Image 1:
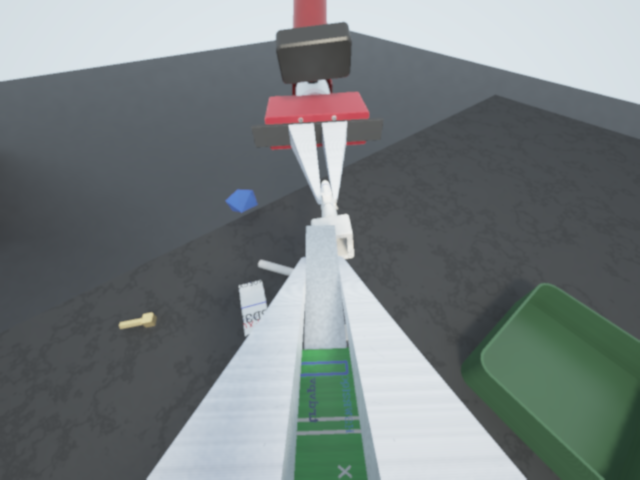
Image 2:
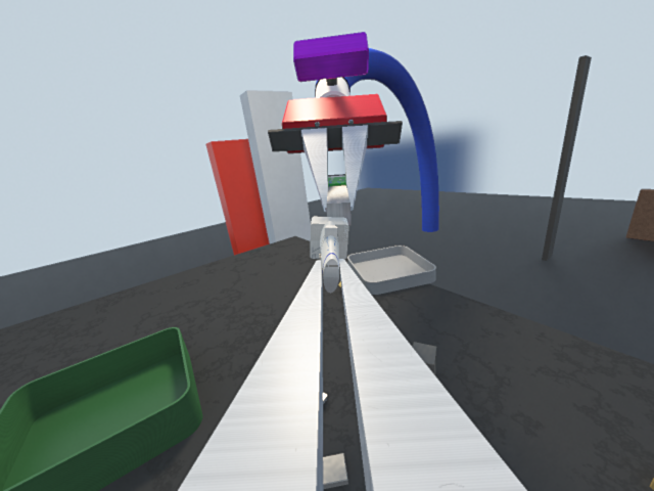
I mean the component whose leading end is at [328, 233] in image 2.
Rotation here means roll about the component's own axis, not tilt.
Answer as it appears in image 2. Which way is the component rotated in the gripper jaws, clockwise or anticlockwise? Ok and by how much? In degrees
6° clockwise
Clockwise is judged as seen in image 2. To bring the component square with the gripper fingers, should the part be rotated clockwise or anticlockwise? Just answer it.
anticlockwise
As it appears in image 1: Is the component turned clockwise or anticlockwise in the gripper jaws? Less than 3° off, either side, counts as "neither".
anticlockwise
